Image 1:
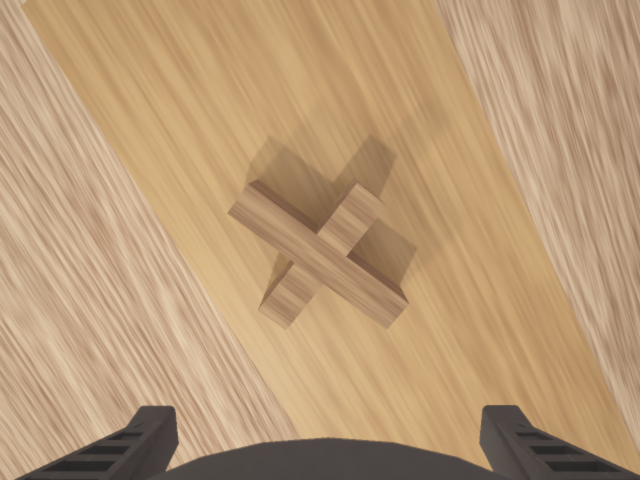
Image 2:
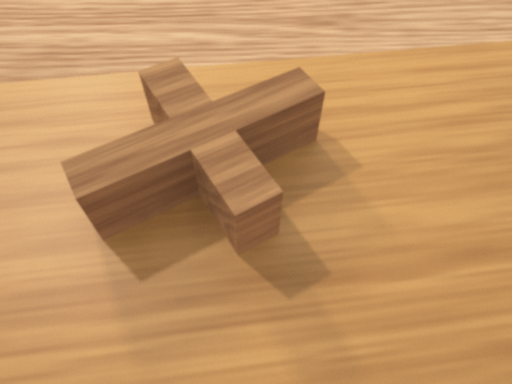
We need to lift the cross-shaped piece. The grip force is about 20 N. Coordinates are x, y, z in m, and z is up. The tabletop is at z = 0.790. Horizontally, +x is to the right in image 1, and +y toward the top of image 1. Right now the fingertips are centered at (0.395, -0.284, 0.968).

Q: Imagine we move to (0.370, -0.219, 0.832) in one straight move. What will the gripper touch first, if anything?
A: Nothing

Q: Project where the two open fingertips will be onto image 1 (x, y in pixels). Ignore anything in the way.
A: (212, 146) and (348, 144)

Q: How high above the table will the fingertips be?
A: 0.042 m

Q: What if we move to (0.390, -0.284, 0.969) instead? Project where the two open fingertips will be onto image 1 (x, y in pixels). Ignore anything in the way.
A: (157, 428) and (462, 428)

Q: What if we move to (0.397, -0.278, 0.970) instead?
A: (182, 409) and (496, 408)

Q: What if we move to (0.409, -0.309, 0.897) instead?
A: (274, 365) and (446, 365)
